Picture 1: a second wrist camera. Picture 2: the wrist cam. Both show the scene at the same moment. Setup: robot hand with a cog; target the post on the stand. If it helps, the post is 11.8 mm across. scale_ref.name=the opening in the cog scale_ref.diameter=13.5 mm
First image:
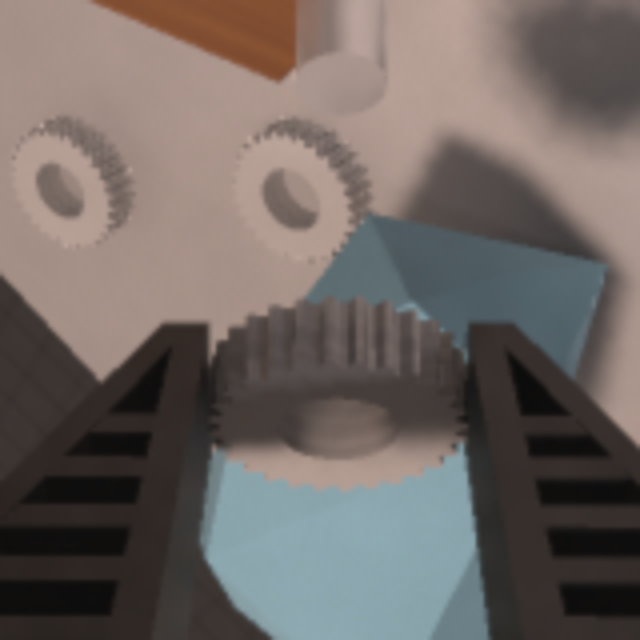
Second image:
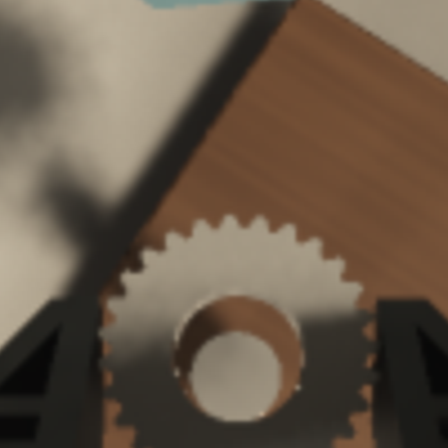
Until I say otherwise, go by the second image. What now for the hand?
It's lined up and straight, so guide it straight on.
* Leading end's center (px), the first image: [338, 367]
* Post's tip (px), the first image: [340, 84]
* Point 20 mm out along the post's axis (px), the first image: [340, 209]
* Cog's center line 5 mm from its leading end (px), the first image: [338, 406]
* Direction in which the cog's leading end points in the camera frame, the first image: [0.01, -0.82, 0.57]
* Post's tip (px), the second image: [236, 377]
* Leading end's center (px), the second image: [238, 358]
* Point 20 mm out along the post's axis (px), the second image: [235, 370]
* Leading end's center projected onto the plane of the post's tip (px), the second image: [238, 375]
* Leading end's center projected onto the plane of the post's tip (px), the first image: [338, 86]
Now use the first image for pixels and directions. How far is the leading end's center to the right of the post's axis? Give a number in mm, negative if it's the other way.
-0.3
